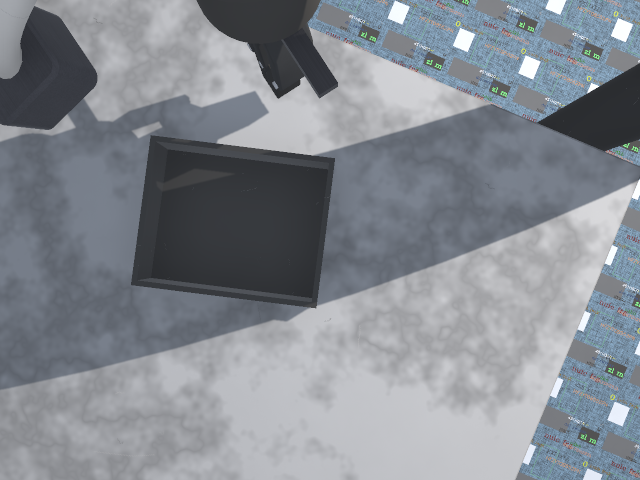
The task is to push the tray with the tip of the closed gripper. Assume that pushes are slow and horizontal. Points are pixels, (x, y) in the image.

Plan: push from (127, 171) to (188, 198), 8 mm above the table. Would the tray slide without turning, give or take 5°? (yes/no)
yes
